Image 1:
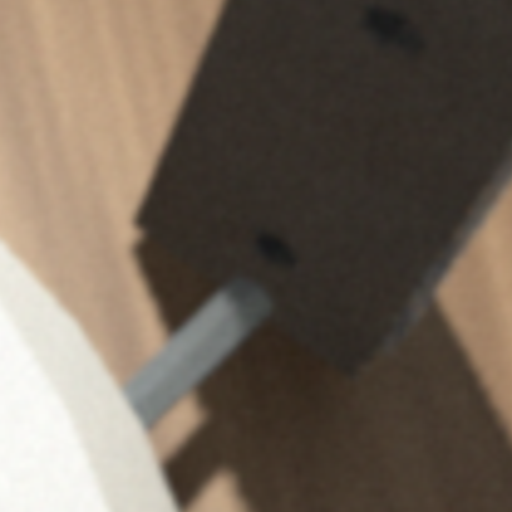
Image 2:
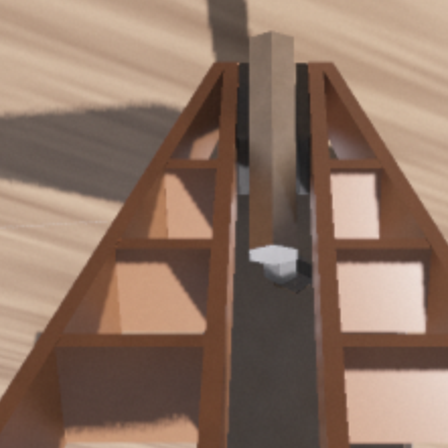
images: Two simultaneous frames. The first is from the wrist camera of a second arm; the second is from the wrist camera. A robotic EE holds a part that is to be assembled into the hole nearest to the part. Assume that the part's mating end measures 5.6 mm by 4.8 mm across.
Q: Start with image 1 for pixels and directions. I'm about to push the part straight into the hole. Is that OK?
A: No. Tilt the part's rear end 7° right and 6° away from the camera, pivoting on its leading end. Move the part 0.1 cm left and 0.3 cm away from the camera. Then guide it straight in.
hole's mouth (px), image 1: [274, 251]
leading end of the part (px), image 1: [253, 295]
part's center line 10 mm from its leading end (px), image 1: [192, 354]
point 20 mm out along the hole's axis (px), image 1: [164, 389]
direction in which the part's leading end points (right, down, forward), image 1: [0.70, -0.61, 0.37]
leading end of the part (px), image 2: [280, 268]
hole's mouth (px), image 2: [294, 273]
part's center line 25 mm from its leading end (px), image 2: [277, 203]
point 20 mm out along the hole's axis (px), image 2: [278, 211]
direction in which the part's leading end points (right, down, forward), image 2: [0.02, 0.45, 0.90]
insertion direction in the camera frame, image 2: [0.13, 0.54, 0.83]
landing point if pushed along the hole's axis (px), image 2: [285, 287]
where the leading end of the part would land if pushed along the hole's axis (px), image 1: [289, 249]

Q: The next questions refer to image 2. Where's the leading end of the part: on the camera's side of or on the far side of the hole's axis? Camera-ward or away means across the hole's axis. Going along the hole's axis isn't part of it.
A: camera's side

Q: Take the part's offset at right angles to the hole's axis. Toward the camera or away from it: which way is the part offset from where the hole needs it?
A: Toward
